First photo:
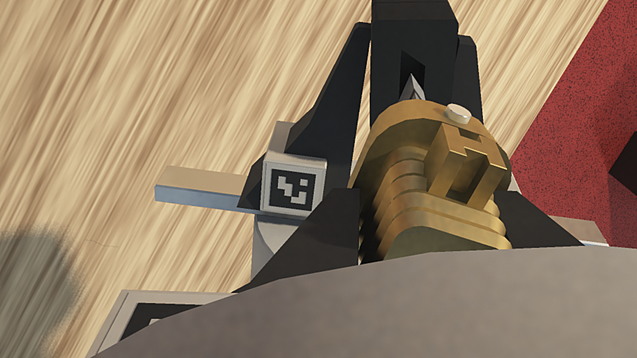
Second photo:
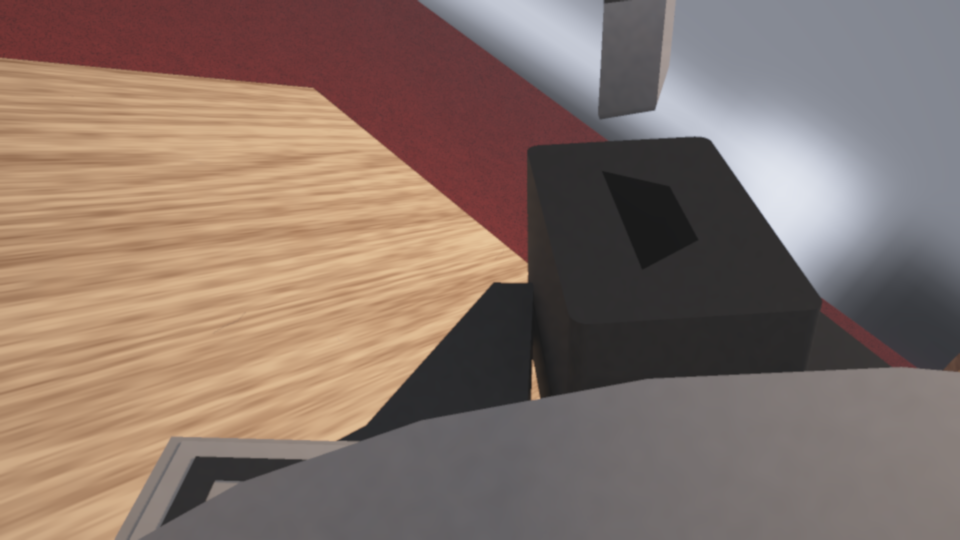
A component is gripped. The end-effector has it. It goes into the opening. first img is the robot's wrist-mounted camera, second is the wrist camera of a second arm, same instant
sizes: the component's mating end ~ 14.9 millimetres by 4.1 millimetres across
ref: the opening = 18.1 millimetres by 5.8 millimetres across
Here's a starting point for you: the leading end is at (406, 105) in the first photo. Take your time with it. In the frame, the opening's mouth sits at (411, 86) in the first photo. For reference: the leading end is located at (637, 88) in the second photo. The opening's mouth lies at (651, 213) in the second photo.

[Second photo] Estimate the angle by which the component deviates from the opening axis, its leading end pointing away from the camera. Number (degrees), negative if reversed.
0
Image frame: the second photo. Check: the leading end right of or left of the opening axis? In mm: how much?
2.0 mm left
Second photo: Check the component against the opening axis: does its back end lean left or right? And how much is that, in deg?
0°
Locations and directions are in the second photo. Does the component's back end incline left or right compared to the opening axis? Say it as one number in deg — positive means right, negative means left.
0
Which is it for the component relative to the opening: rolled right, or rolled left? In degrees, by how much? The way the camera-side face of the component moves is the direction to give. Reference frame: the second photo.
20° left
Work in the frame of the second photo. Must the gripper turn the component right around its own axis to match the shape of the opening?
Yes
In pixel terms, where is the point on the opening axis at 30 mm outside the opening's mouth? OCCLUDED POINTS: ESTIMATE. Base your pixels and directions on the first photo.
(421, 145)
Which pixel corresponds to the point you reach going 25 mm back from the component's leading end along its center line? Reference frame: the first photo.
(414, 161)
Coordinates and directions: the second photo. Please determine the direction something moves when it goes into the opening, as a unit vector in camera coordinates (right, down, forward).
[0.03, 0.84, 0.55]
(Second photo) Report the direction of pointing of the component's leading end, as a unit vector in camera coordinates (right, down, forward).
[0.02, 0.84, 0.55]
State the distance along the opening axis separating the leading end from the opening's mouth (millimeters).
11.7
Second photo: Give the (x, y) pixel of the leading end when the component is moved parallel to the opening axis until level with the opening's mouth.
(628, 213)
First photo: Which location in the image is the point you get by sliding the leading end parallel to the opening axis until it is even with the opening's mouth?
(403, 85)
